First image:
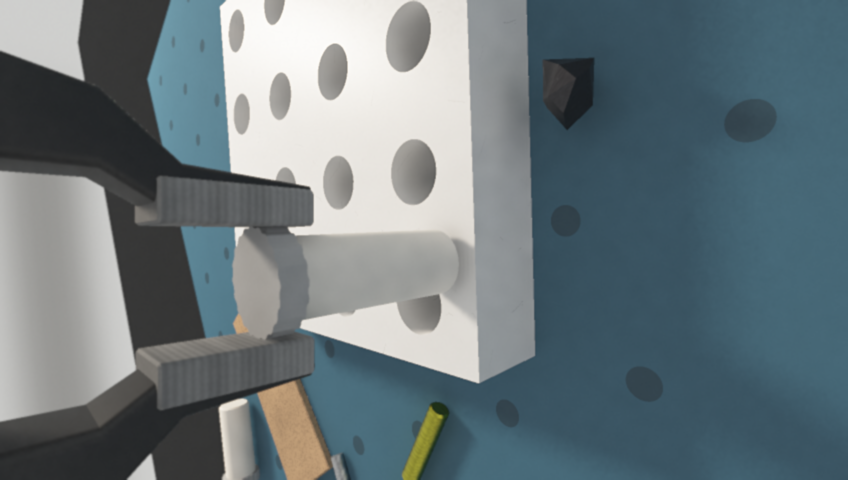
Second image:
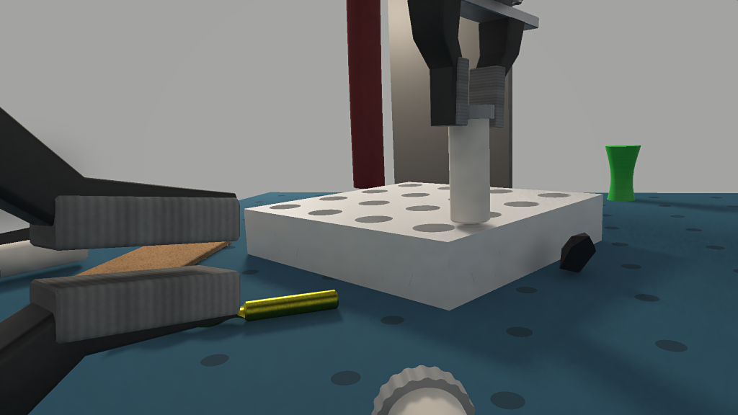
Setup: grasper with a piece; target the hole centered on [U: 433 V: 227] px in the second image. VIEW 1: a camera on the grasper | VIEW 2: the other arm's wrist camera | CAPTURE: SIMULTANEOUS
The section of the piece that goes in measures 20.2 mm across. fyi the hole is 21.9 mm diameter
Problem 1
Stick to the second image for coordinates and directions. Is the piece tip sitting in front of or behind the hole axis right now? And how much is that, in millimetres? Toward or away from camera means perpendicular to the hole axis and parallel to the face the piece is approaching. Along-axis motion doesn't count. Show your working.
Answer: The second image: tip at [470, 220], hole at [433, 227]
The first image: tip at [436, 261], hole at [417, 302]
Let g be the gap along the axis, d the offset away from the second image's camera, and s the offset to the right in the second image
s ≈ 18.4 mm
In the second image it looks 3.2 mm out along the axis: 0.98 g + 0.2 d - 0.01 s = 3.2
In the first image it looks -11.1 mm across the axis (down is positive): -0.93 d - 0.36 s = -11.1
Solving: g = 2.5 mm, d = 4.8 mm
So: 4.8 mm behind
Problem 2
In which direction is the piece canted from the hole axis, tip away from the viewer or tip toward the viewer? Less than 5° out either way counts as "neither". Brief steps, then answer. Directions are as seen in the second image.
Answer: If it were straight, the piece would be seen about 79° from end-on
It's seen about 81° from end-on
Its rear end leans 81 - 79 = 2° away from the viewer, so its tip points toward the viewer
So: neither
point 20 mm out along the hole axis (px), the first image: [371, 313]
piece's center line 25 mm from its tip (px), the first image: [372, 268]
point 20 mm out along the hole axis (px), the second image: [432, 188]
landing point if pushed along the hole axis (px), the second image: [470, 225]
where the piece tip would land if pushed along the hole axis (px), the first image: [441, 260]
